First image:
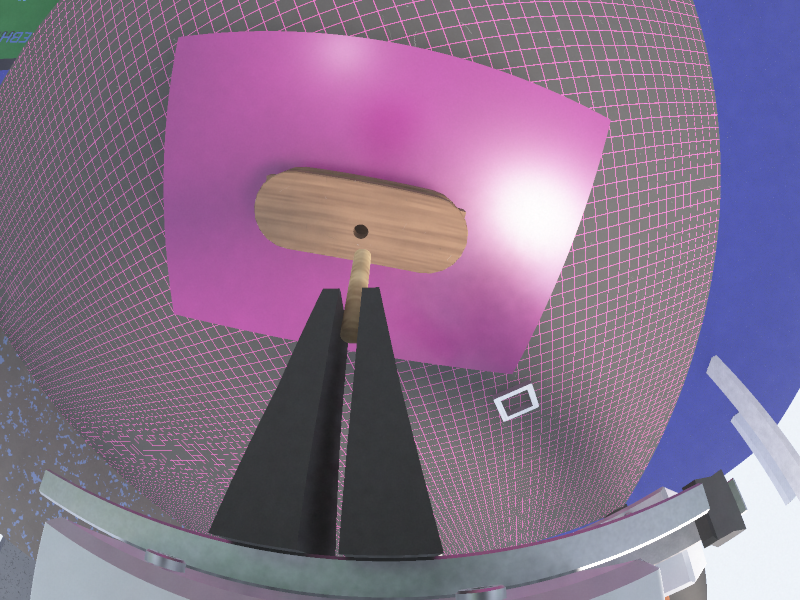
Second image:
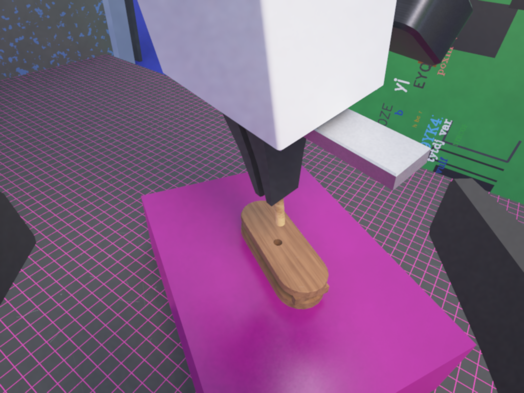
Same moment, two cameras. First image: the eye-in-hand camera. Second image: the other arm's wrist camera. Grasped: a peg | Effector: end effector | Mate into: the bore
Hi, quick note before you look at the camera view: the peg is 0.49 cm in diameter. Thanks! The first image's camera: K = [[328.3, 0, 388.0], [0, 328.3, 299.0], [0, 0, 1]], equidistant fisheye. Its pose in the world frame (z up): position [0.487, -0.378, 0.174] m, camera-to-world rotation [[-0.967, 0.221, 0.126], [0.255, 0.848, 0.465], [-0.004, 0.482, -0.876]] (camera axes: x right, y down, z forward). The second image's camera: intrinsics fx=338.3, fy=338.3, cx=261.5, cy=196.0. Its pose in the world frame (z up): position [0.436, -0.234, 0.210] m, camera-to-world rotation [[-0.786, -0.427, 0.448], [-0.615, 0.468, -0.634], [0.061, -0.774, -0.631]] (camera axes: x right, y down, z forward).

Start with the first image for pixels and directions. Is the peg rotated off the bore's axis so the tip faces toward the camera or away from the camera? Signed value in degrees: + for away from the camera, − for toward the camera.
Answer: -10
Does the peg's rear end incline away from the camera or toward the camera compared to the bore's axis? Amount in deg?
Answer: 10° away
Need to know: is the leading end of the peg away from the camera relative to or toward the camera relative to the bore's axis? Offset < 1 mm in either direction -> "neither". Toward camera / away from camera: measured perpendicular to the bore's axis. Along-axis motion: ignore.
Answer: Away
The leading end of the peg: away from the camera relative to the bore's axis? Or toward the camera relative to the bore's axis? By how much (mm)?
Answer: 1 mm away
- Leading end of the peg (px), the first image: (362,256)
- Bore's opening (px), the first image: (360,231)
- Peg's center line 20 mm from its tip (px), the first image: (356,300)
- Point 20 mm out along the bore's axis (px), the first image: (354,252)
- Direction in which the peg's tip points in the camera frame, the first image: [0.01, -0.63, 0.77]
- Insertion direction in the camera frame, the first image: [0.00, -0.48, 0.88]
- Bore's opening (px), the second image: (277,242)
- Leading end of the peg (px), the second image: (280,222)
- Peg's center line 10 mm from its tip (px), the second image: (279,210)
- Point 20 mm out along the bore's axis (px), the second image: (281,216)
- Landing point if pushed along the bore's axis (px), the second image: (277,245)
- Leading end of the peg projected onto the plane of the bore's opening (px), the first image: (366,236)
